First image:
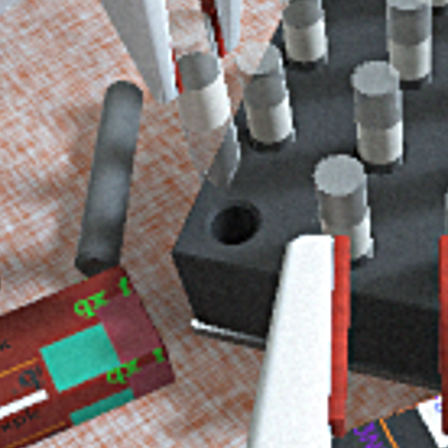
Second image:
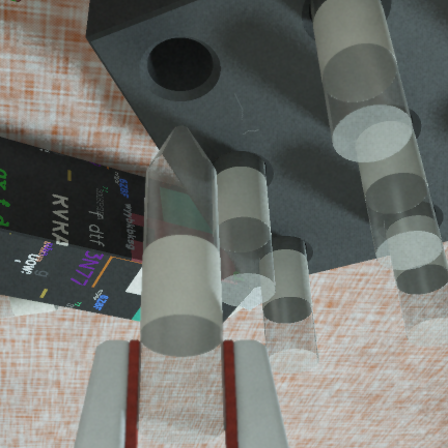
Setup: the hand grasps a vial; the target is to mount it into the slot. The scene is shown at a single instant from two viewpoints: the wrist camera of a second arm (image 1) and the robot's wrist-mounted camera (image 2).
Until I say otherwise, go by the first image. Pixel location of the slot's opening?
(233, 222)
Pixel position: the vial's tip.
(223, 184)
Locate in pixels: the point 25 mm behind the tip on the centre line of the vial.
(209, 130)
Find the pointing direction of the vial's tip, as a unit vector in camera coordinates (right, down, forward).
[0.03, 0.63, 0.78]
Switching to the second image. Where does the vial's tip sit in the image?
(181, 132)
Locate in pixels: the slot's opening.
(180, 70)
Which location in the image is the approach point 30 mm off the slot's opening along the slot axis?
(179, 168)
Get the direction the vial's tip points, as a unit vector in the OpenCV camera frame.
[0.00, -0.82, 0.57]
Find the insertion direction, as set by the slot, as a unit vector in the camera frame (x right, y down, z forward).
[0.00, -0.82, 0.57]
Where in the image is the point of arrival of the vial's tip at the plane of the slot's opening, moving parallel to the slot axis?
(181, 69)
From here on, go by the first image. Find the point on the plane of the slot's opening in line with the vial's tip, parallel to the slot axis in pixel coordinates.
(233, 222)
